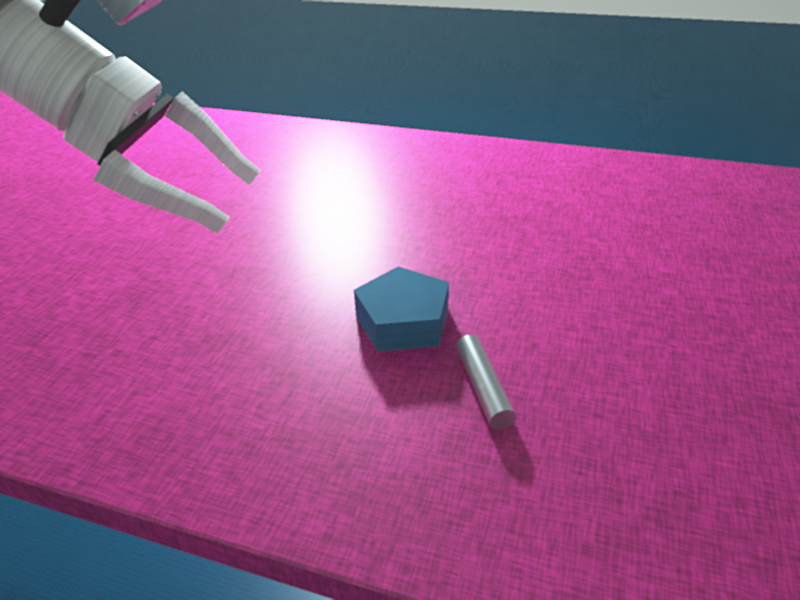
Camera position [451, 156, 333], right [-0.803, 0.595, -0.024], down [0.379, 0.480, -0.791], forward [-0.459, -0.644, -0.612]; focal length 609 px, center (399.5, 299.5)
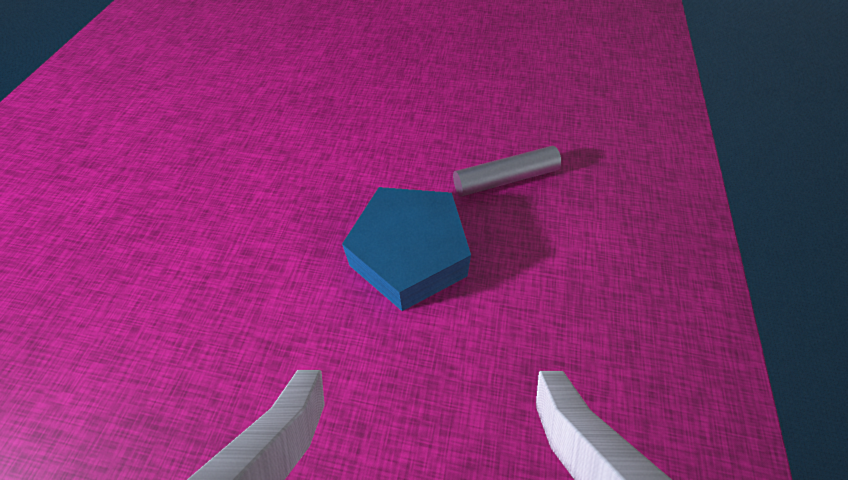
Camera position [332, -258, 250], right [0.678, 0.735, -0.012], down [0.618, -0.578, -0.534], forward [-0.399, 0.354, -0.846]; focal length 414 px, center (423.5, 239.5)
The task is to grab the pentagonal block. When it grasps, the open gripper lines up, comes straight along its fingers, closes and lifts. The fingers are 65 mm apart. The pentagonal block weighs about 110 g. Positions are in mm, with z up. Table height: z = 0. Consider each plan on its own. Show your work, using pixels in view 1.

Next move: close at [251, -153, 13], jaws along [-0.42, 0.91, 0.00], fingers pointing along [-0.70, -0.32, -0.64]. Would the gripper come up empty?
Open fingertips: [346, 325] and [416, 349]
Their height above the table: 13 mm
Way in: clear.
The fingers overlap it by 11 mm from their tips.
They meet a corner or a slope.
That's too steep for friction to hold.
Answer: Yes.

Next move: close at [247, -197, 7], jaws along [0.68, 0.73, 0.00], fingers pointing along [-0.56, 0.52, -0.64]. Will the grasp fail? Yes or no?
Open fingertips: [348, 337] and [361, 289]
Their height above the table: 7 mm
Way in: clear.
The fingers overlap it by 6 mm from their tips.
They meet a corner or a slope.
That's too steep for friction to hold.
Answer: Yes
